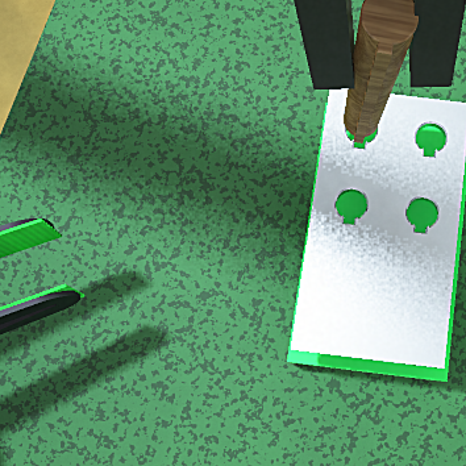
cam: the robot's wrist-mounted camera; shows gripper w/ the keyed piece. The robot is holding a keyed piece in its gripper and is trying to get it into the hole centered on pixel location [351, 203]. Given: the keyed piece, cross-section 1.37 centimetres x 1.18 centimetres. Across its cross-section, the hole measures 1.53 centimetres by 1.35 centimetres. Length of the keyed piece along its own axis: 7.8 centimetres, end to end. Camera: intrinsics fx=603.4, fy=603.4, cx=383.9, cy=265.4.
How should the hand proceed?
Swing the keyed piece's back end 5 degrees left and 10 degrees away from the camera, pivoting on its tip. Move the keyed piece 6.7 mm left and 9.3 mm toward the camera. Then slide it straight in.

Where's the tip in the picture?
(361, 119)

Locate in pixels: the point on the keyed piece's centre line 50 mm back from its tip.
(376, 65)

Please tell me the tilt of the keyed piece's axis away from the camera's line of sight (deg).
16 degrees

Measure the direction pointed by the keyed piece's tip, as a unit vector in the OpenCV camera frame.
[-0.11, 0.03, 0.99]

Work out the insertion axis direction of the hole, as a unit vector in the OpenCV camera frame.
[-0.01, 0.19, 0.98]

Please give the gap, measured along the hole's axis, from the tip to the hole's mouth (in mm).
62.2 mm

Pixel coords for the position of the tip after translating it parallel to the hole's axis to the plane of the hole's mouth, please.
(364, 181)
